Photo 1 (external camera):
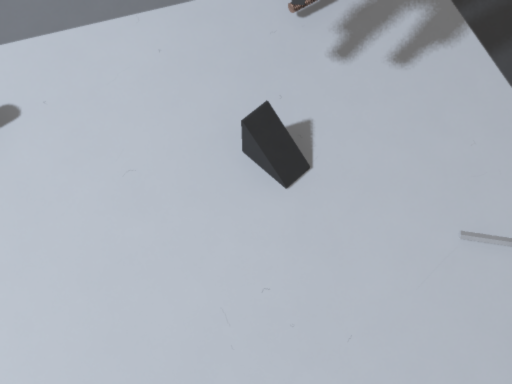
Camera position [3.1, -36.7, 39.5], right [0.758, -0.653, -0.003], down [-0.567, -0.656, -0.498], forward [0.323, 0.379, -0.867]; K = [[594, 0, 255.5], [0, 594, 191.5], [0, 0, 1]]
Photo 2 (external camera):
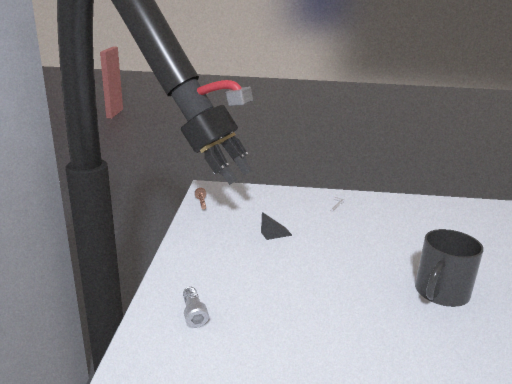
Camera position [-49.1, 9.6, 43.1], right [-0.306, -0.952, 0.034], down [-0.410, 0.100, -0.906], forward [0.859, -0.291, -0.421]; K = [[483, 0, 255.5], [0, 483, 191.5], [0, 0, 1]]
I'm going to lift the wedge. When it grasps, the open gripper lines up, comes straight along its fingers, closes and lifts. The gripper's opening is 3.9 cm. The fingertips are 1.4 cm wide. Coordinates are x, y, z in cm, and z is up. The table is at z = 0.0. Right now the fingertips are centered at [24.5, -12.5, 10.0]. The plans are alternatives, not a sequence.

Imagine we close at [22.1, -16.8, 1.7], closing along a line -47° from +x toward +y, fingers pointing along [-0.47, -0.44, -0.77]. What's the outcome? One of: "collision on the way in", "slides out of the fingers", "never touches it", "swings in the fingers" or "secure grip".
slides out of the fingers

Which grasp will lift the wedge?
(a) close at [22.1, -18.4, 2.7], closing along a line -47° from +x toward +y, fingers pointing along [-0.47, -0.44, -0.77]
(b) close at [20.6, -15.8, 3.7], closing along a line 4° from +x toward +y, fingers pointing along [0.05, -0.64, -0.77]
(b)

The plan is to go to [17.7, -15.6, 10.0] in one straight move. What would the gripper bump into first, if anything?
Nothing

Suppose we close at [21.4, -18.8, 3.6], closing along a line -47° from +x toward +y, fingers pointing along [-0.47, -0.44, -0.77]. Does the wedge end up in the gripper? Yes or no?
No

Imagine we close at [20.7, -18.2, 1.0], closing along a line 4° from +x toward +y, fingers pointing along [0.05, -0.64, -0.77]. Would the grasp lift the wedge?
Yes

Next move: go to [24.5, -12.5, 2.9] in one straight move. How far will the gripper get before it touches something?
All the way

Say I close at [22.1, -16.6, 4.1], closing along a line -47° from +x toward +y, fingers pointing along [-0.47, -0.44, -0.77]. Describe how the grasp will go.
It slips out of the fingers as they lift.

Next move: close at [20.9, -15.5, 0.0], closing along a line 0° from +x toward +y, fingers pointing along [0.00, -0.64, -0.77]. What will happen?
A finger hits the table on the way in.
